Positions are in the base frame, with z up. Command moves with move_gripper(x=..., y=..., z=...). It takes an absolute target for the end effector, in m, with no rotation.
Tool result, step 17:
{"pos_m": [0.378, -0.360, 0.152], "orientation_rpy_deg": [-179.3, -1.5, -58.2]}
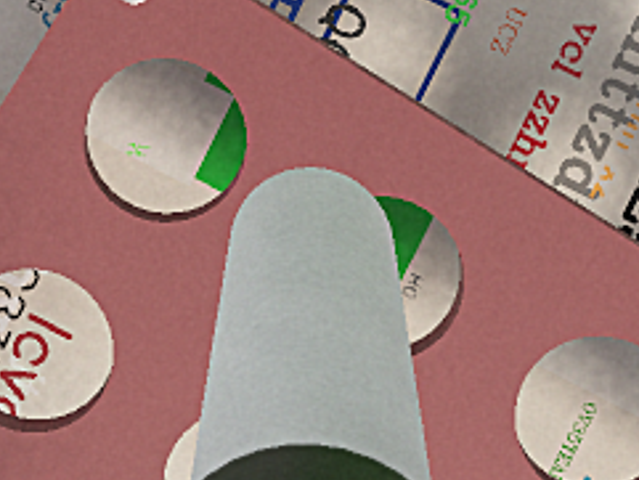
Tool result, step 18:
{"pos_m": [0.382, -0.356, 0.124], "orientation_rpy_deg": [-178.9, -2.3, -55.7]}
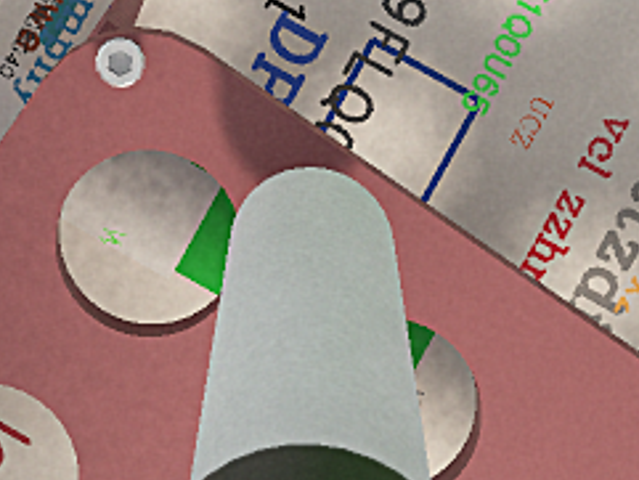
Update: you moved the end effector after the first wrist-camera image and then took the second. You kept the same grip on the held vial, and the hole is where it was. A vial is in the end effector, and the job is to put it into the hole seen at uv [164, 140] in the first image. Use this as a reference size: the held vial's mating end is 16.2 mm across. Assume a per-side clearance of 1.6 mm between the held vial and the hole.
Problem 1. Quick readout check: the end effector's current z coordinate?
0.124 m

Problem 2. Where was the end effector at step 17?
[0.378, -0.360, 0.152]
